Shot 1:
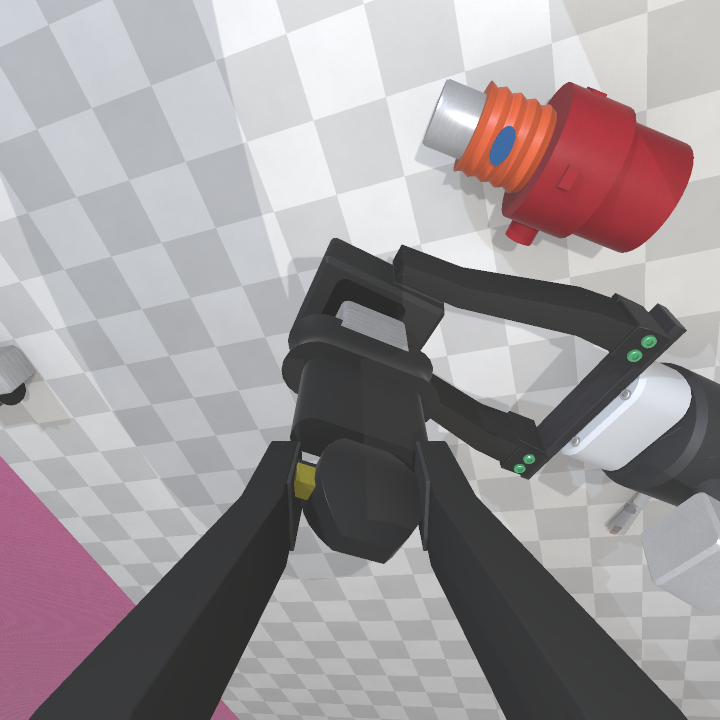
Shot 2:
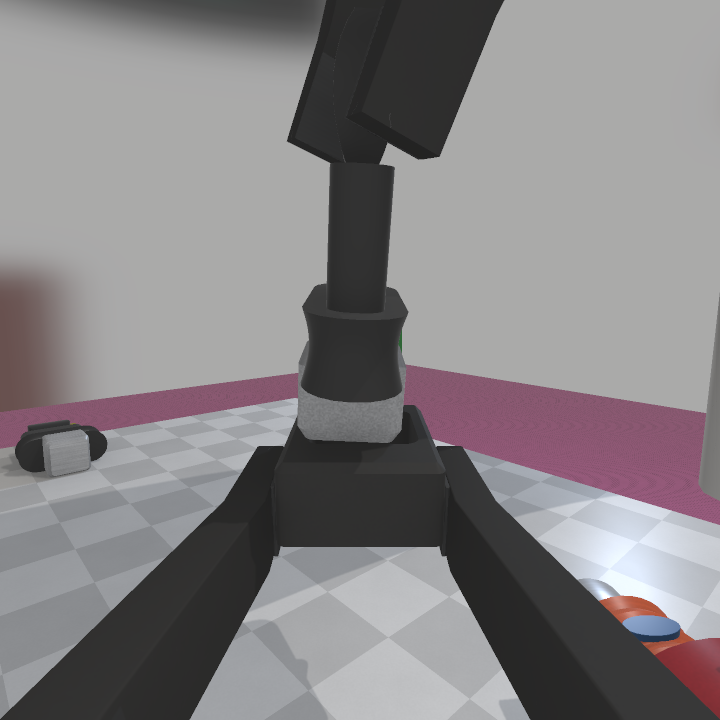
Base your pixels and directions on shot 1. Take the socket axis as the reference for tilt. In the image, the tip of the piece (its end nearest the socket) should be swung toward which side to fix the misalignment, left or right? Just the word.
right

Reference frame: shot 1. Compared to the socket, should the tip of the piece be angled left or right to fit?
Right.

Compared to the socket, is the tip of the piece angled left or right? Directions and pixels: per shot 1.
Left.

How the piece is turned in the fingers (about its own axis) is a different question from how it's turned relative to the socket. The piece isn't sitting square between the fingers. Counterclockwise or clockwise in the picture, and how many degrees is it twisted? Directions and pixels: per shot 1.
Clockwise, 24°

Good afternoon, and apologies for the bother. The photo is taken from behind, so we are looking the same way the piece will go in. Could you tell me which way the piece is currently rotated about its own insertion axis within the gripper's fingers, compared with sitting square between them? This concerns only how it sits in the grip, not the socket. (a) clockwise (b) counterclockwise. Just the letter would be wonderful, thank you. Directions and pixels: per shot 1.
a

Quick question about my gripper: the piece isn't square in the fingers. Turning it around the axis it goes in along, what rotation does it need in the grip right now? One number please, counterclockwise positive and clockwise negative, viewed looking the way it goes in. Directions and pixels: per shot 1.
24°

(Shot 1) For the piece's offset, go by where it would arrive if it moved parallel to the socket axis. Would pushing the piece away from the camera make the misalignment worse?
Yes

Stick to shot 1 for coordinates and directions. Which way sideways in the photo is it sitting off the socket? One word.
right

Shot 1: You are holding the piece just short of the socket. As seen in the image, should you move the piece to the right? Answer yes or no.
No

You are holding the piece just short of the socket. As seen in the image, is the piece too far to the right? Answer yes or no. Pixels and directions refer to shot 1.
Yes
